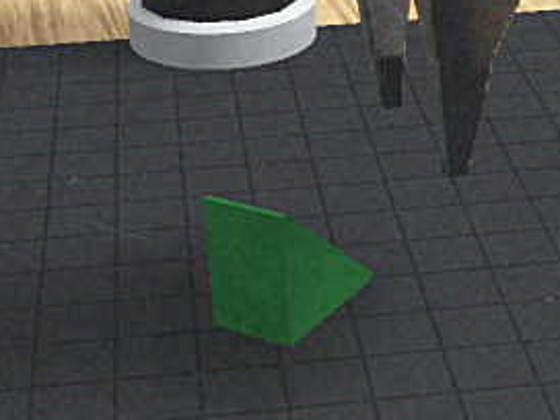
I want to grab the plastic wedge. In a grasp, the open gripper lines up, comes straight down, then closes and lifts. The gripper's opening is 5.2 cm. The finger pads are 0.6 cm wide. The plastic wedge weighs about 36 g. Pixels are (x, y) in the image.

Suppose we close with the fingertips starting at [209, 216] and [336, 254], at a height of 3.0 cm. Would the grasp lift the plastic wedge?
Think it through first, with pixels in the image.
Way in: clear.
The fingers overlap it by 0.8 cm from their tips.
Width at the pads: 3.0 cm
Once gripped, the pads press on it head-on.
Weight: about 36 g
Center of mass: [279, 269], 0.3 cm horizontally from the middle of where it's gripped
The pads can hold that.
Answer: Yes.
